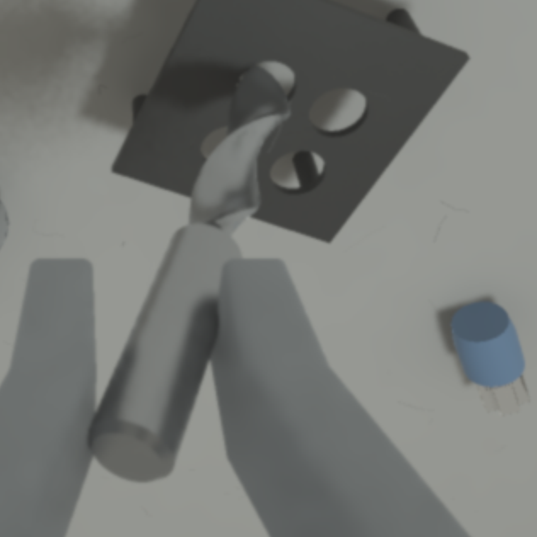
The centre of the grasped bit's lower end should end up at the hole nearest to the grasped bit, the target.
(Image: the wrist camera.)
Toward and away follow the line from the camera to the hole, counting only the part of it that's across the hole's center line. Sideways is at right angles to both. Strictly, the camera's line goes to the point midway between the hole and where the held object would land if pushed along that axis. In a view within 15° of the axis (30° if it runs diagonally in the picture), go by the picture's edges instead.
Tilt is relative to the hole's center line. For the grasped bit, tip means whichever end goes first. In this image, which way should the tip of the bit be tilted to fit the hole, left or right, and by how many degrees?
Left, 18 degrees
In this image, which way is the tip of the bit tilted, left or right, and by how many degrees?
Right, 18 degrees
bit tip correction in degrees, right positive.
-18
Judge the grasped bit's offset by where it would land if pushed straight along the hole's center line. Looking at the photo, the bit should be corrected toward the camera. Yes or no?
No
